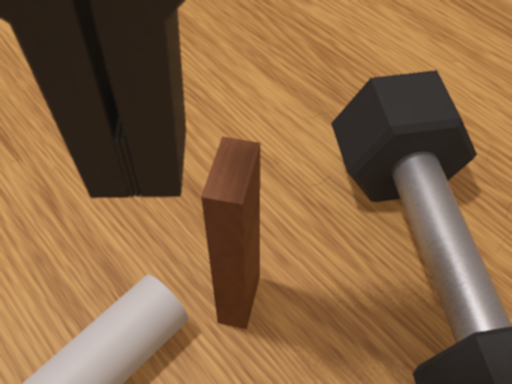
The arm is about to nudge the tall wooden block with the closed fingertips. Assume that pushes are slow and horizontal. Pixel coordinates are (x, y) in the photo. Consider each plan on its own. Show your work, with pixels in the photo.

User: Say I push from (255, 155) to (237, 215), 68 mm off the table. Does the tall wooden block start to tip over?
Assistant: Center of mass: (236, 245)
The push is 68 mm up, and the edge of the base is 14 mm past the center of mass.
Tipping takes table friction over about 0.2, and most tables have more.
Answer: Yes.

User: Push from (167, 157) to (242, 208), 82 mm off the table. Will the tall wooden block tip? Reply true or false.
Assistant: Center of mass: (236, 245)
The push is 82 mm up, and the edge of the base is 8 mm past the center of mass.
Tipping takes table friction over about 0.1, and most tables have more.
Answer: true
